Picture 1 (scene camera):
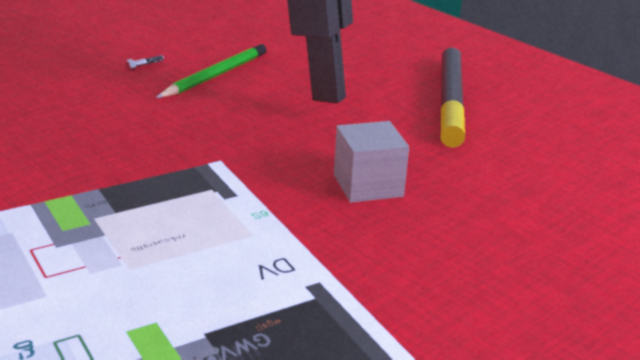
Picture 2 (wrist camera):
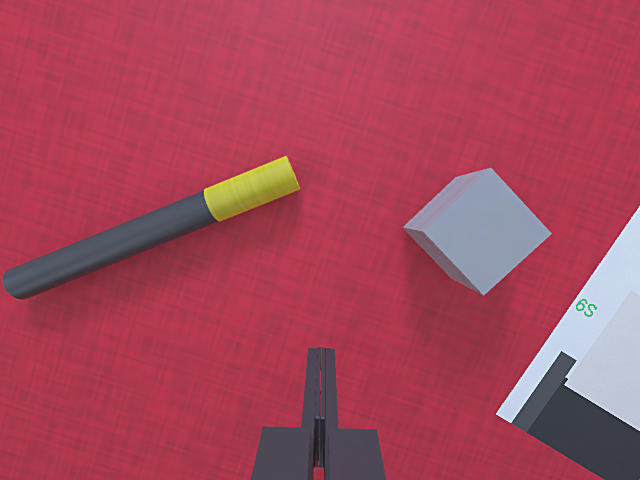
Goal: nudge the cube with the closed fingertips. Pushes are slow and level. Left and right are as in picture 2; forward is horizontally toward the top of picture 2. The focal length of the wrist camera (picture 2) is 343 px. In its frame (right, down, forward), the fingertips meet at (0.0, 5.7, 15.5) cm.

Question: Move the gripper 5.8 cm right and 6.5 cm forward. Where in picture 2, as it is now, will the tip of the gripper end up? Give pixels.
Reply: (454, 222)

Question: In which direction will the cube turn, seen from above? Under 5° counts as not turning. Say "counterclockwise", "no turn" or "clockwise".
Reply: clockwise

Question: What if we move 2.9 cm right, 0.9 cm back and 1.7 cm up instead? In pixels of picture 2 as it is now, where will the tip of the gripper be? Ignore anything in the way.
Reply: (392, 407)

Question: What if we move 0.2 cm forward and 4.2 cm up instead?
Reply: (319, 418)
